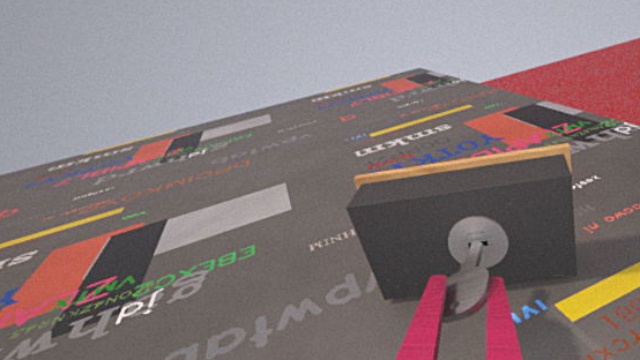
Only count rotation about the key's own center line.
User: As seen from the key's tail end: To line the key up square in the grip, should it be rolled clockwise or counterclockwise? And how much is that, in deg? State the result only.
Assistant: 31° clockwise
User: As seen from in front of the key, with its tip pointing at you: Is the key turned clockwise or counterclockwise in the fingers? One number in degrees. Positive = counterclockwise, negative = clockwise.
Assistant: -31
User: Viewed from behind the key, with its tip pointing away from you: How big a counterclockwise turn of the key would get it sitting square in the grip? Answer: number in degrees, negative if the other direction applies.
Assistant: -31
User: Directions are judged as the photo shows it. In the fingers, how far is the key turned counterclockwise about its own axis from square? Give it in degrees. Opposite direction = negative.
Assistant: +31
